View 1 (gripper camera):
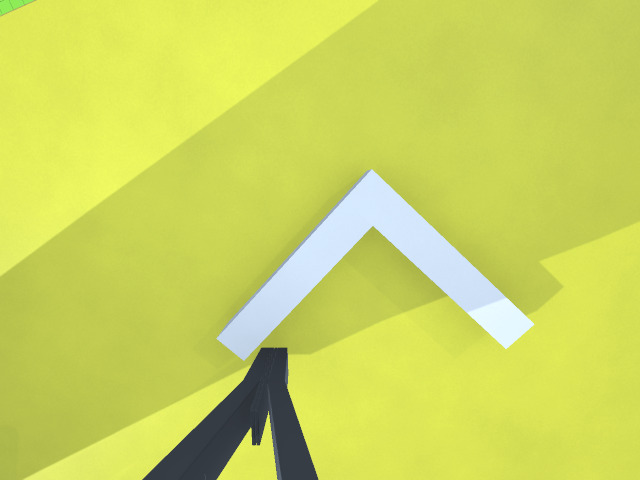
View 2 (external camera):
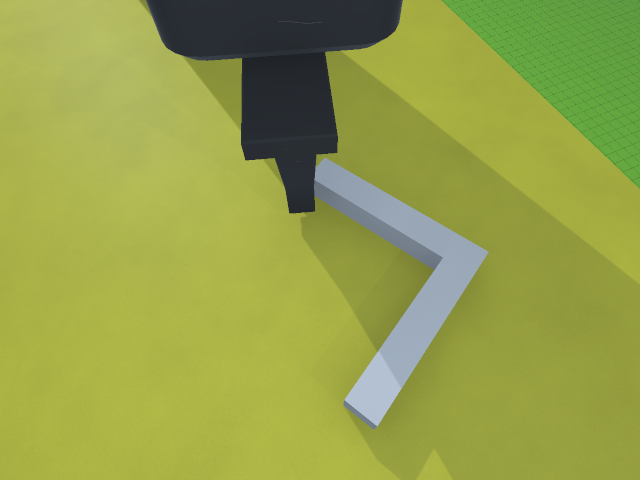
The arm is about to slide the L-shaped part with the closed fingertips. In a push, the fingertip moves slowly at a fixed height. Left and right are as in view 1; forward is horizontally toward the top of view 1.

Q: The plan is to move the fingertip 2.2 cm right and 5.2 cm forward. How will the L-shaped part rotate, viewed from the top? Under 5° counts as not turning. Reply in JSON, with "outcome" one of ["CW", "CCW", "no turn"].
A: {"outcome": "CW"}
